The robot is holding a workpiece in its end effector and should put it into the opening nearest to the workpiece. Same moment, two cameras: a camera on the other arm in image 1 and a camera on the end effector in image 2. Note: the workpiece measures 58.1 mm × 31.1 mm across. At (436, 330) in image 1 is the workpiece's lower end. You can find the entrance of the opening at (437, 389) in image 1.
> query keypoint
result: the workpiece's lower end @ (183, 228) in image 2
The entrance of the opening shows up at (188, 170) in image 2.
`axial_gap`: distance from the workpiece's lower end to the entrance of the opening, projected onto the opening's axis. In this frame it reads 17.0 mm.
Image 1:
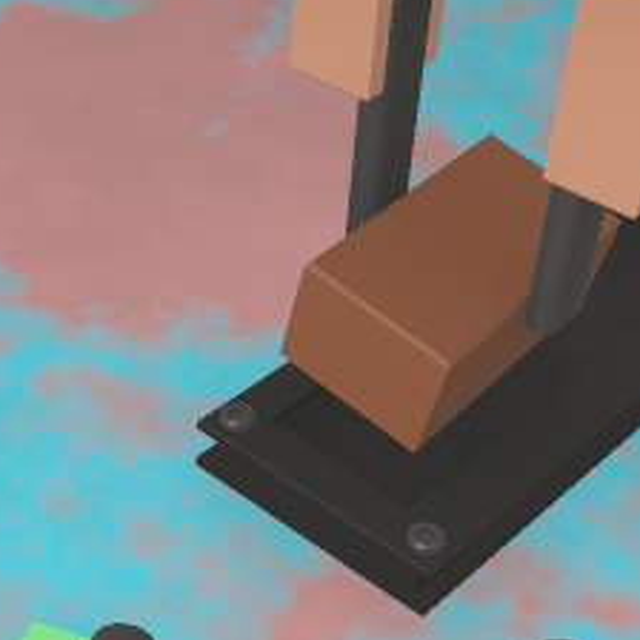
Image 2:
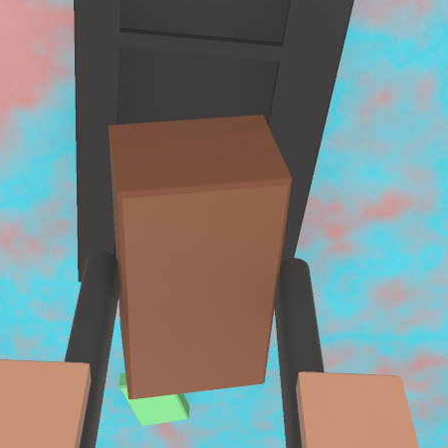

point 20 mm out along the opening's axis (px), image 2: (184, 223)
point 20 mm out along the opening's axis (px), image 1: (450, 308)
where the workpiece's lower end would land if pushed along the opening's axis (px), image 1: (425, 397)
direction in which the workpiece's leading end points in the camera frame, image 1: [-0.21, 0.60, 0.77]
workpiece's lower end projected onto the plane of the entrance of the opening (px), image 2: (186, 183)
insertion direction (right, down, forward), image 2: [0.04, -0.61, 0.79]

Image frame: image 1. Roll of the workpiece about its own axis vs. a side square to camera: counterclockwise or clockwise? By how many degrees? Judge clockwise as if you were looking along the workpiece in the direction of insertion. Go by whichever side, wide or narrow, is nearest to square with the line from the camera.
clockwise, 21°
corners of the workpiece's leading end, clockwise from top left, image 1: (284, 356), (457, 225), (574, 305), (412, 451)

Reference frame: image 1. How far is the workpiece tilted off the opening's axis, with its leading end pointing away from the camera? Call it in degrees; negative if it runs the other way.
6

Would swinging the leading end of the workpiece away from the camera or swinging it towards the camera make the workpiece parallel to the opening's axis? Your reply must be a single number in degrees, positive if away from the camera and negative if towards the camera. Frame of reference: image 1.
-6

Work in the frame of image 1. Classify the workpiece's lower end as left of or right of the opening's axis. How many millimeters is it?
left, 2.0 mm

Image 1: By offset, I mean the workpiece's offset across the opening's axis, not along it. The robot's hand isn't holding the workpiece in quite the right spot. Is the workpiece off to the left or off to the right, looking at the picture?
It's off to the left.

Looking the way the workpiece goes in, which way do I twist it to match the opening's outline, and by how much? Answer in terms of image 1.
Clockwise, 4°

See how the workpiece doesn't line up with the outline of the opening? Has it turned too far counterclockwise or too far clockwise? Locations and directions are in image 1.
counterclockwise

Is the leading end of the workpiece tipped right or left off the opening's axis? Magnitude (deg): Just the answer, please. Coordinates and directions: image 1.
left, 9°

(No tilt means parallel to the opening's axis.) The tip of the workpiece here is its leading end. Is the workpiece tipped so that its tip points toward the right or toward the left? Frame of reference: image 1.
Its tip points toward the left.
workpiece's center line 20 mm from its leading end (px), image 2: (199, 292)

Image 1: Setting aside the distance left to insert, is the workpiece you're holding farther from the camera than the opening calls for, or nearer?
Nearer
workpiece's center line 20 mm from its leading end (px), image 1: (466, 252)
